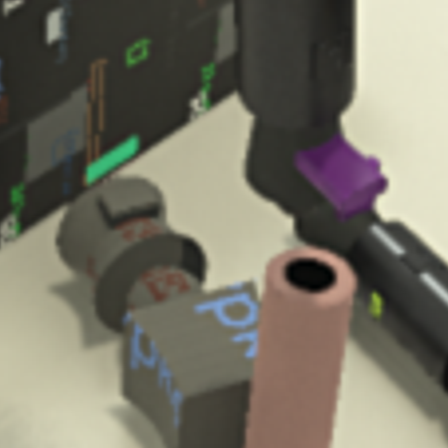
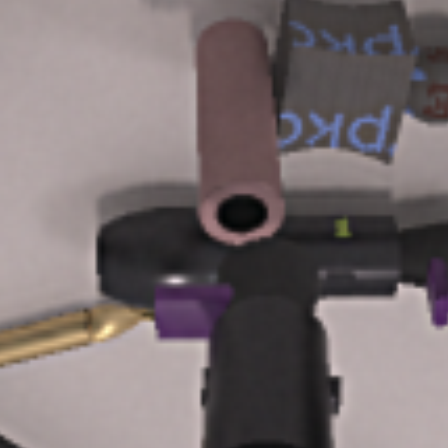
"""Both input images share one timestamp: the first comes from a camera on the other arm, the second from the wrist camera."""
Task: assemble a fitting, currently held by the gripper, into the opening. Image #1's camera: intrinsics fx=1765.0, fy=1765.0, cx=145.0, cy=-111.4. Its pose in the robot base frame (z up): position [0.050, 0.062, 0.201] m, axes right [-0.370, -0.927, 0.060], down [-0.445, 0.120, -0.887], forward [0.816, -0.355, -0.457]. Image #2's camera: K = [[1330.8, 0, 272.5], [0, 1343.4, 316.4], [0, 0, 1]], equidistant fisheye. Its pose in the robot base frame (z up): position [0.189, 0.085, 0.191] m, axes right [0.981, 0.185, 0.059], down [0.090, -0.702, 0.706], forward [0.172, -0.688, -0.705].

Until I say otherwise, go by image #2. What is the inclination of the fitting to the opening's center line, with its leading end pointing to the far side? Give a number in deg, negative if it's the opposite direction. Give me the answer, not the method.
10

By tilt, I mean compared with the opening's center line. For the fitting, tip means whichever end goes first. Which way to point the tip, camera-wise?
Toward the camera.

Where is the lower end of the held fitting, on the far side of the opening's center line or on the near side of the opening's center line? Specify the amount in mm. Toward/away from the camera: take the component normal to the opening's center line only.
1 mm to the near side

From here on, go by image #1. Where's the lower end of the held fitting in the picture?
(297, 203)

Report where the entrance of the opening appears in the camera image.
(310, 274)

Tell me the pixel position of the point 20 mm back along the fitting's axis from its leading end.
(296, 94)

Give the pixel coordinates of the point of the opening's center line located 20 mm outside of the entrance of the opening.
(325, 156)

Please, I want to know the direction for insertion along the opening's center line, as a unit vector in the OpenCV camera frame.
[-0.06, 0.89, 0.46]

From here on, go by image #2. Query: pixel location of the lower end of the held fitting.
(268, 256)

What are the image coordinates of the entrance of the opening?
(242, 214)

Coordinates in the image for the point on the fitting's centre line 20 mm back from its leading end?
(268, 341)

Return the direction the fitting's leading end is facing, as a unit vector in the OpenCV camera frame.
[0.00, -0.57, 0.82]

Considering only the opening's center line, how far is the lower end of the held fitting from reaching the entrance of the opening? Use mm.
10 mm

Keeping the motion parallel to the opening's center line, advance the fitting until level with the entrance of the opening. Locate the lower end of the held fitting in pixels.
(264, 207)

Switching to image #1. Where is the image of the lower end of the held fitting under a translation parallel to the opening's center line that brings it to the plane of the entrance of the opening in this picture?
(290, 263)
